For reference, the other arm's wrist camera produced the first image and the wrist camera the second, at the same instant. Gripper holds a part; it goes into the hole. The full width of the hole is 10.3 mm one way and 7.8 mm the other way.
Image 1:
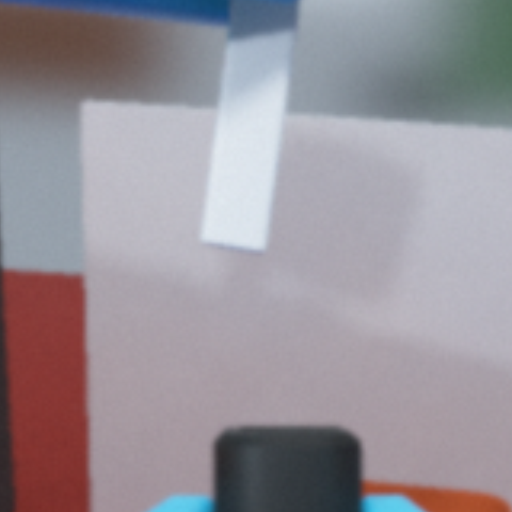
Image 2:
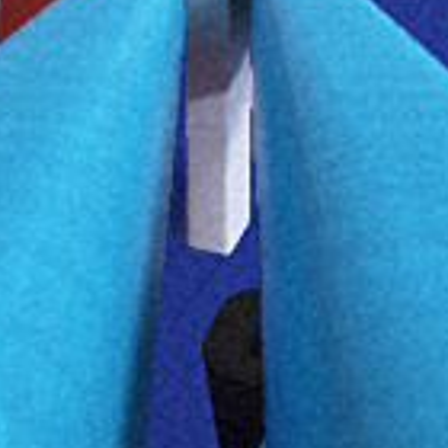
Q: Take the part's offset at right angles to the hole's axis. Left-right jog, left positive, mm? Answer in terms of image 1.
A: -6 mm
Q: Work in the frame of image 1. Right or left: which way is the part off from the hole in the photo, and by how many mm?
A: Left, 6 mm
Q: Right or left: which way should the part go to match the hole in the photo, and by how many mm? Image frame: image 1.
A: Right, 6 mm
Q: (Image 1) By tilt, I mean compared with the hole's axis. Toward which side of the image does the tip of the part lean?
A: Left
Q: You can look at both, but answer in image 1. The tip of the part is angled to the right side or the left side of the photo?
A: It is angled to the left side.
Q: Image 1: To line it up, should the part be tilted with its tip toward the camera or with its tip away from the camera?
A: Tilt it 3° with its tip toward the camera.
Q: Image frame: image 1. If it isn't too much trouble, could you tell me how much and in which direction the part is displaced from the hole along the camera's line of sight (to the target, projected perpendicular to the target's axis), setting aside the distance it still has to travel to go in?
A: 5 mm away from the camera
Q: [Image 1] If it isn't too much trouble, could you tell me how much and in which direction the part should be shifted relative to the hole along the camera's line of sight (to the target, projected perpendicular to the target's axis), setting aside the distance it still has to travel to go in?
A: 5 mm toward the camera
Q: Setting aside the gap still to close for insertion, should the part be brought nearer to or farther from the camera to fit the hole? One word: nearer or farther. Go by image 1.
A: nearer
